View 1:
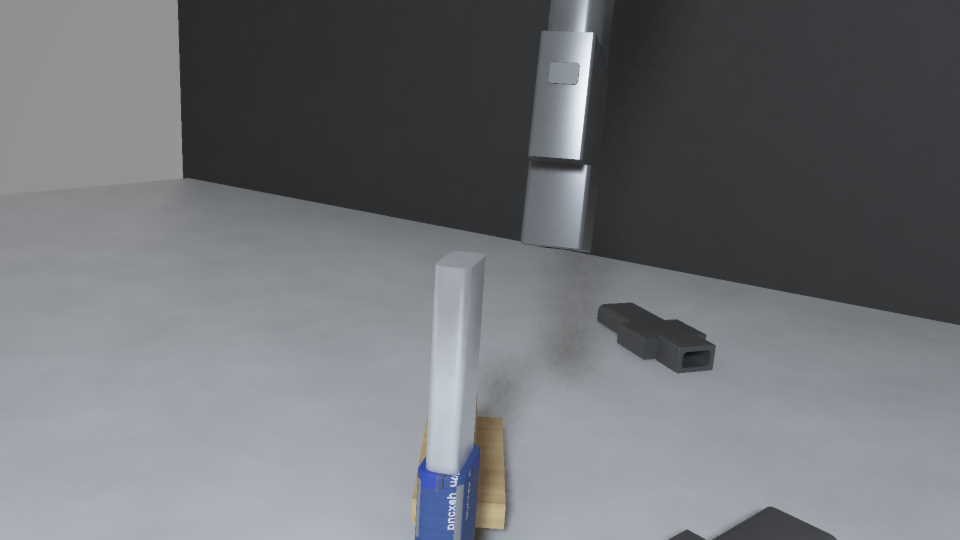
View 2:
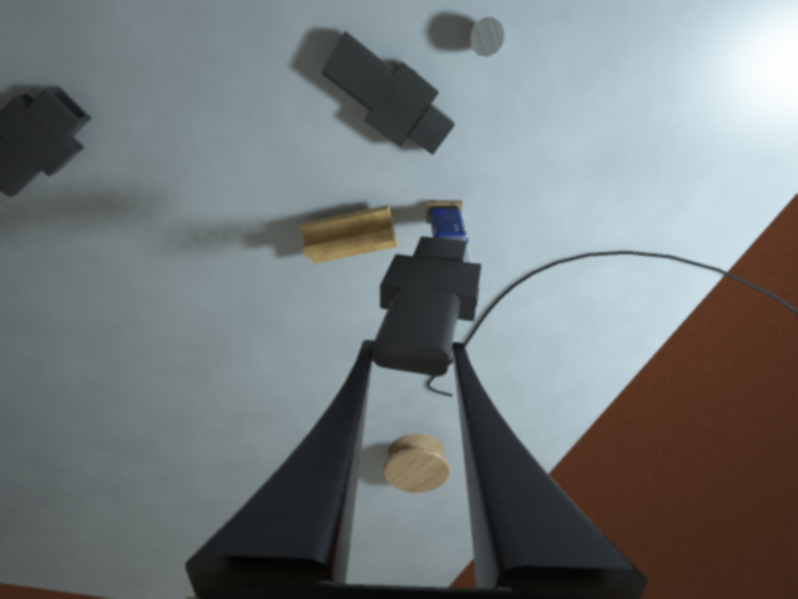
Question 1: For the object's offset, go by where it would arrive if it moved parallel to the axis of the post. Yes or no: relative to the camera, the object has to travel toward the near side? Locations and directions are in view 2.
No

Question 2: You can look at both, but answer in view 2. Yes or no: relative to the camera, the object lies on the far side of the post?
No

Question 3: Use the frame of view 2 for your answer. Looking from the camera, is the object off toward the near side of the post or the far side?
Near side

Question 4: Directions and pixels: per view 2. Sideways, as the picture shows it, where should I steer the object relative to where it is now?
Further right

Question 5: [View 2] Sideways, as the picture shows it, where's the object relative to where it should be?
Too far left

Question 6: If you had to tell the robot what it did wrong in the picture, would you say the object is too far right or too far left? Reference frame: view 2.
I'd say it's too far left.

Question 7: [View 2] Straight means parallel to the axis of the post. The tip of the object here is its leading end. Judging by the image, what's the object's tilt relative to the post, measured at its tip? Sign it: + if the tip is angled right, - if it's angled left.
13°

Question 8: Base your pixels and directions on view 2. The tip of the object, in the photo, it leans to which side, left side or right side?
right

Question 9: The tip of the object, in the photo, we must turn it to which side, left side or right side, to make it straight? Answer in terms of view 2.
left
